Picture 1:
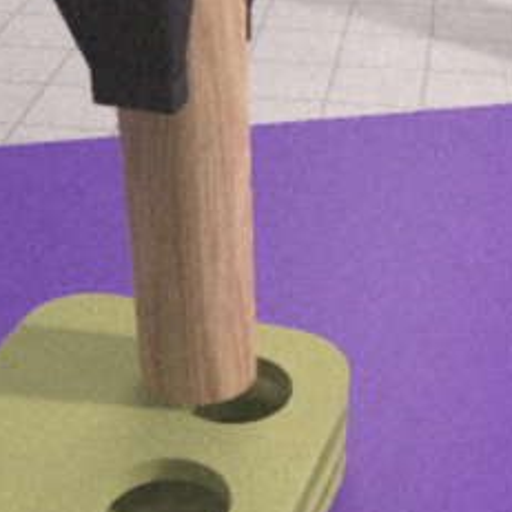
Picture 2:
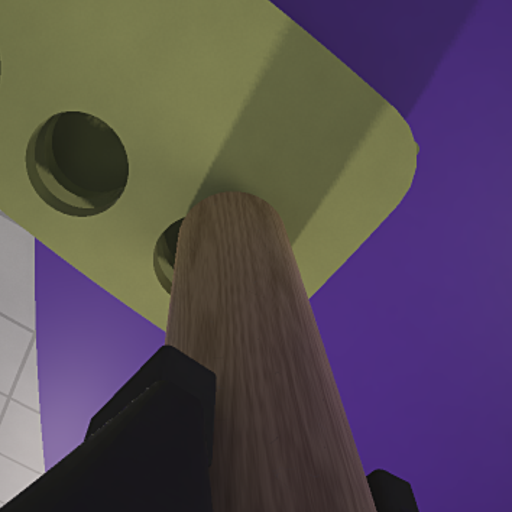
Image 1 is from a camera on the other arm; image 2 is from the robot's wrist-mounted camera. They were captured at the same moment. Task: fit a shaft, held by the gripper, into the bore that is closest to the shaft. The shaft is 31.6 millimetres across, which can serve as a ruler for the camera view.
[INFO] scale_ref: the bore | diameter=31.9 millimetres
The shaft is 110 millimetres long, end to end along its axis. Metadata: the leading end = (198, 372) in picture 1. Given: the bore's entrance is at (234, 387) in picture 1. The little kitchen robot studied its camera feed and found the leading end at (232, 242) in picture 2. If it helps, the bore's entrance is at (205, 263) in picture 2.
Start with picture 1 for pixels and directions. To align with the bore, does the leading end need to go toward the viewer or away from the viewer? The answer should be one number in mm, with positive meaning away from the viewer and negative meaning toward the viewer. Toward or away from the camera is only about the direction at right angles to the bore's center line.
-5.5
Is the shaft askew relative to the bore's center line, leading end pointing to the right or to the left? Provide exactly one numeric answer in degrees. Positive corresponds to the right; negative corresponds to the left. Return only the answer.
+1
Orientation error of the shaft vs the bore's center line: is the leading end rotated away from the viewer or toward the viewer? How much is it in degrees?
4° toward
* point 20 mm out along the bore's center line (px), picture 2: (199, 297)
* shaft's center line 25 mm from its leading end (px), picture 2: (236, 284)
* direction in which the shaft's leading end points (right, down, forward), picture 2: [-0.05, -0.27, 0.96]
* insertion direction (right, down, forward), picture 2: [0.02, -0.27, 0.96]
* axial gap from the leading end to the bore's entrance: 1.3 mm
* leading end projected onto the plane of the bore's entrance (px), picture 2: (232, 240)
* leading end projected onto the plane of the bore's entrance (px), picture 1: (198, 376)
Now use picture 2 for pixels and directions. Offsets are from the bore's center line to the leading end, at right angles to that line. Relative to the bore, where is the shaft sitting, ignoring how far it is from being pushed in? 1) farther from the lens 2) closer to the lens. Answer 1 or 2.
2
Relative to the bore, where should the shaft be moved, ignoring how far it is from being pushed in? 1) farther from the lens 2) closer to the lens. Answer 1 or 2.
1
